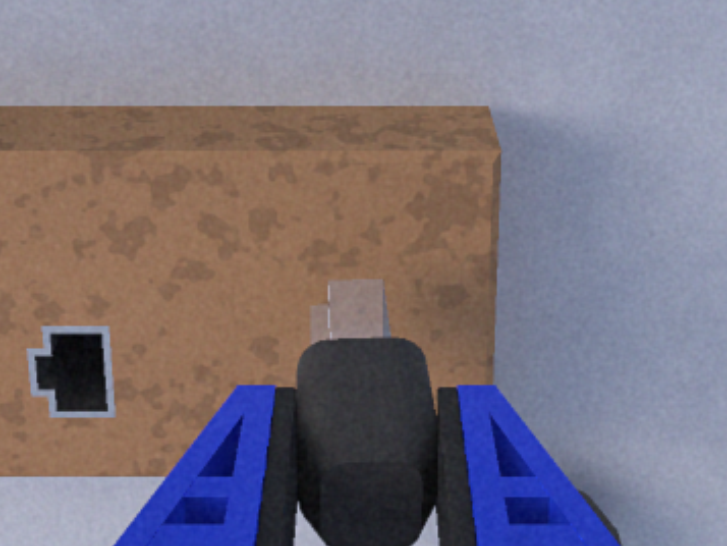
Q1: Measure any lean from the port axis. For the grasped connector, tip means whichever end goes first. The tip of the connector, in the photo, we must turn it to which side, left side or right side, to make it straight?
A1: right

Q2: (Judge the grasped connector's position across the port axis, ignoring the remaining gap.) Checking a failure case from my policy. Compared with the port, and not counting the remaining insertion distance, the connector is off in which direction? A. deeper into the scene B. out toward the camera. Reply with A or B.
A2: B

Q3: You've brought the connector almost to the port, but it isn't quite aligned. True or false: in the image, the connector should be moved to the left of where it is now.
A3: True

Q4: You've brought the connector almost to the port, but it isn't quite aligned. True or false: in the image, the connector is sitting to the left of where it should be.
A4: False

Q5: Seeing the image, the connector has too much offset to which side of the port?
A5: The right
